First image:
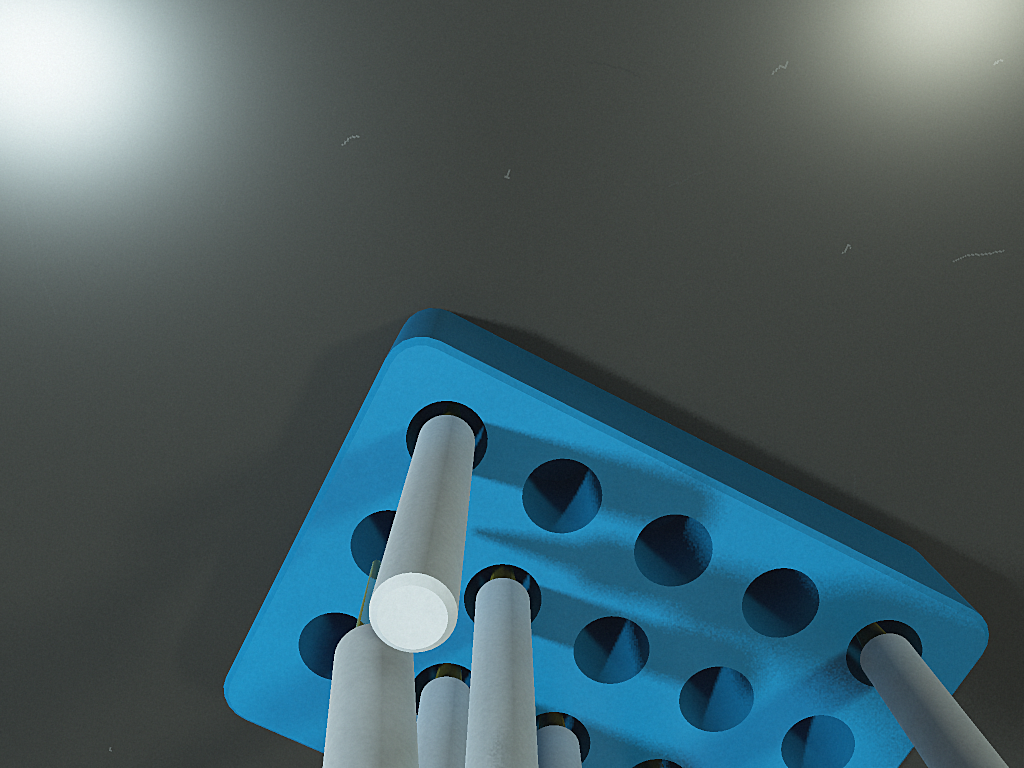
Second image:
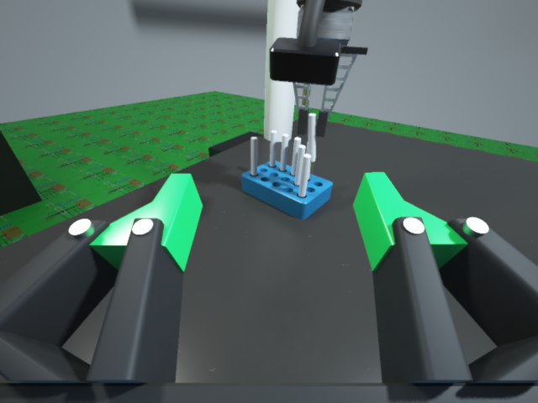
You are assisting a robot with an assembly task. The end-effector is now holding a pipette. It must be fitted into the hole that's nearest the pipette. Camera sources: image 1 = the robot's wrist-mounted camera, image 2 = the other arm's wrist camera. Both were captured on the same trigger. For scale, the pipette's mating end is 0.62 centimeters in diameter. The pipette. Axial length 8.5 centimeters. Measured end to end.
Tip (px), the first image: [376, 563]
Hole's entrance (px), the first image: [390, 546]
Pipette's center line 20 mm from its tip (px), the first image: [374, 632]
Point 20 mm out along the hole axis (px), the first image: [374, 602]
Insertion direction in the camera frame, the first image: [-0.01, -0.26, 0.96]
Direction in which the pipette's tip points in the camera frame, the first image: [-0.13, -0.26, 0.96]
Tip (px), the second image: [311, 178]
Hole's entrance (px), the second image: [310, 189]
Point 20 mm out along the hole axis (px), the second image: [312, 177]
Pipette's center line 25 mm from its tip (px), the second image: [311, 161]
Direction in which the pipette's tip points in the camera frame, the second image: [0.07, 0.84, 0.54]
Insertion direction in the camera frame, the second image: [-0.05, 0.83, 0.56]
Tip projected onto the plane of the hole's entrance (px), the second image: [309, 192]
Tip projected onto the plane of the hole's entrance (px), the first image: [394, 505]
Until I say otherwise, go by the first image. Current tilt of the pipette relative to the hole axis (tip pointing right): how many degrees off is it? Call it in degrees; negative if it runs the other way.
-7
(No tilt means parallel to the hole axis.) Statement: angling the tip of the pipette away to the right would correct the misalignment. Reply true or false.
true
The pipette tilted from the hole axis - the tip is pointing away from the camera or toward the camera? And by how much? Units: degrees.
2° away
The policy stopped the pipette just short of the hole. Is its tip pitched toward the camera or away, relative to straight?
Its tip is pitched away from the camera.
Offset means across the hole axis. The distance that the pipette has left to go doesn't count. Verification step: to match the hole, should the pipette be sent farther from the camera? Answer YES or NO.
YES
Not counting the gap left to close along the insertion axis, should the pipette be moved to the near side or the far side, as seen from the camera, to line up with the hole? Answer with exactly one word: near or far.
far
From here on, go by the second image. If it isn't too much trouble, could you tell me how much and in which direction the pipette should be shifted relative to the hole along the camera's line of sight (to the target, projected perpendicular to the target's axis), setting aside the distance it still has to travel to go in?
8 mm away from the camera
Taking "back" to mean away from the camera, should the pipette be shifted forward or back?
back
